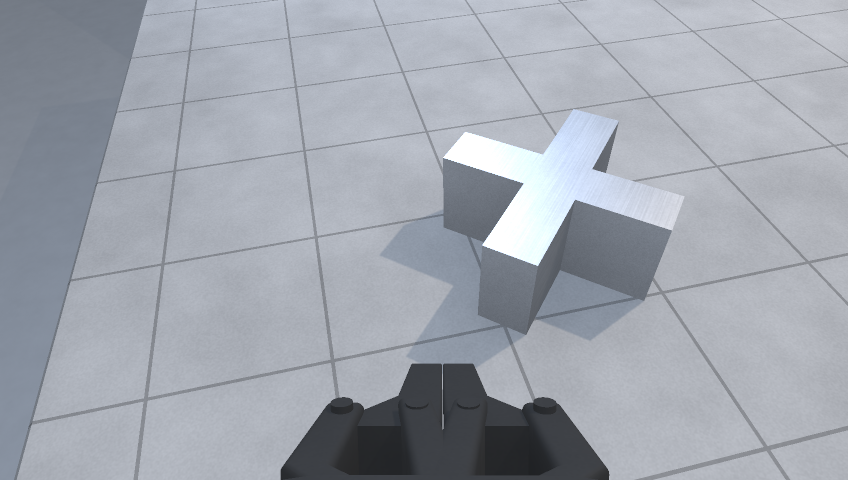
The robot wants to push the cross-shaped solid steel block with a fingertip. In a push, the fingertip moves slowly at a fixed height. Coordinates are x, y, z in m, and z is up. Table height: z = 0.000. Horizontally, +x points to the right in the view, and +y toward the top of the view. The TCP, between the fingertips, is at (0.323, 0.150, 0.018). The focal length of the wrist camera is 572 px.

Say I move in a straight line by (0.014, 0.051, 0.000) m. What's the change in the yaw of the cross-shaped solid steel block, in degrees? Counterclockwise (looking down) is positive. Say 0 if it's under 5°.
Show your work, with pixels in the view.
The push goes from (442, 398) to (482, 249).
In the view, it goes mostly up.
The center of mass is at (551, 213). Projected to the push's height, it's at (552, 209).
The push's line passes left of the center of mass.
Pushing up, left of the center of mass, turns it clockwise.
Answer: -10

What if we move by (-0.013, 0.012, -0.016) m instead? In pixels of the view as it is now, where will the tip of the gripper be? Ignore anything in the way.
(395, 388)

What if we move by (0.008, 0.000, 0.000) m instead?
(473, 397)

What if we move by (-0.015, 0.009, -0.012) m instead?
(387, 390)
